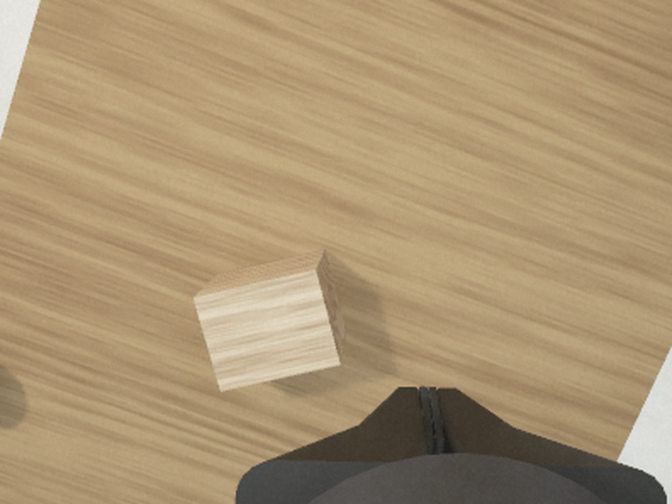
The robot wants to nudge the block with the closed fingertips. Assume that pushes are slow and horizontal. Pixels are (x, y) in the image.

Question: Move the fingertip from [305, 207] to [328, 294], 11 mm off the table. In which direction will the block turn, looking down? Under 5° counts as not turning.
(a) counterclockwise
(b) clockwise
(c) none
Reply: b

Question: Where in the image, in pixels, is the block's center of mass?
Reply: [275, 316]

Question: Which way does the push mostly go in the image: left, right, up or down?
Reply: down
